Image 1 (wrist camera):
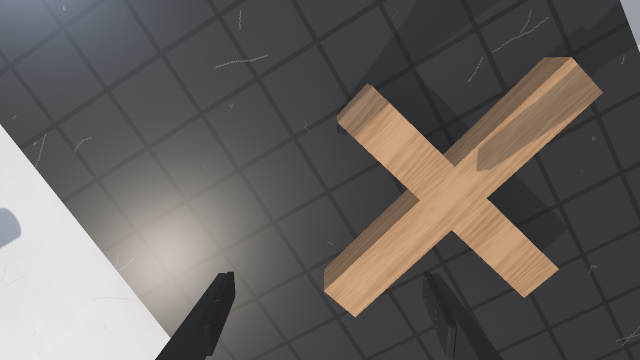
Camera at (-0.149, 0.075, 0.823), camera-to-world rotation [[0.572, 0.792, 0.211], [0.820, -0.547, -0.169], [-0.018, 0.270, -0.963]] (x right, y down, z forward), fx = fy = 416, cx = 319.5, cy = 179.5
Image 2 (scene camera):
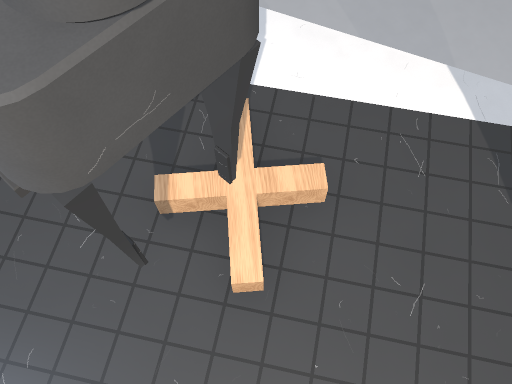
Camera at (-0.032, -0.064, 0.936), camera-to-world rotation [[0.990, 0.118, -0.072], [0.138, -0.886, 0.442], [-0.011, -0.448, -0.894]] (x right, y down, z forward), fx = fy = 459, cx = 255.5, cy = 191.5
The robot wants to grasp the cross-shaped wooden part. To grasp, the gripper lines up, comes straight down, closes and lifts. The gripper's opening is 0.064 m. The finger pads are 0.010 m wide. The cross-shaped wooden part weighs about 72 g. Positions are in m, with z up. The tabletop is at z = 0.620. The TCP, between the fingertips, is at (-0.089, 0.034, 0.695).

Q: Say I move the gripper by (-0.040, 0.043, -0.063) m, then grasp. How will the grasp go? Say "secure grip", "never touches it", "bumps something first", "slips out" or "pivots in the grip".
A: slips out
